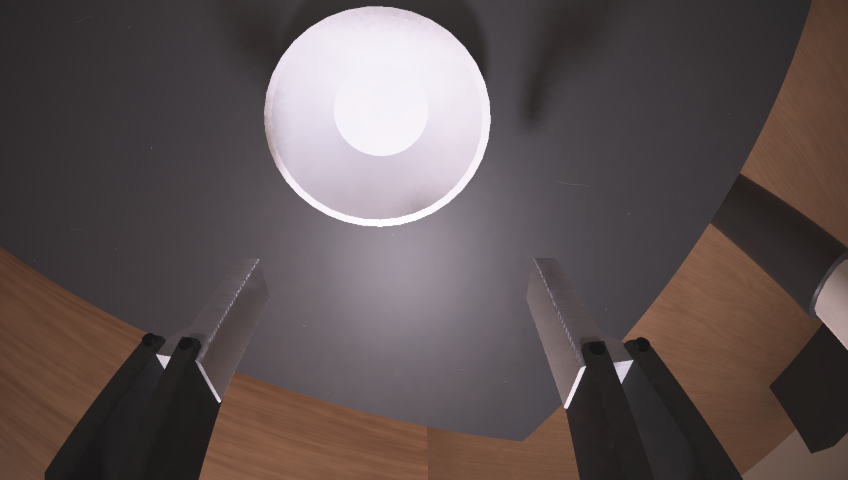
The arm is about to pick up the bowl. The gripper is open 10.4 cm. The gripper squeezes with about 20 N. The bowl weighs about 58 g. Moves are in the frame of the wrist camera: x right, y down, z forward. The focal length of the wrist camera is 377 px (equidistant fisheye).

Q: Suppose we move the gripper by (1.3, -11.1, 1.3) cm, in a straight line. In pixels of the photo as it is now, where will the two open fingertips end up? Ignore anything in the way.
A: (315, 35) and (537, 36)

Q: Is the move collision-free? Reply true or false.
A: false
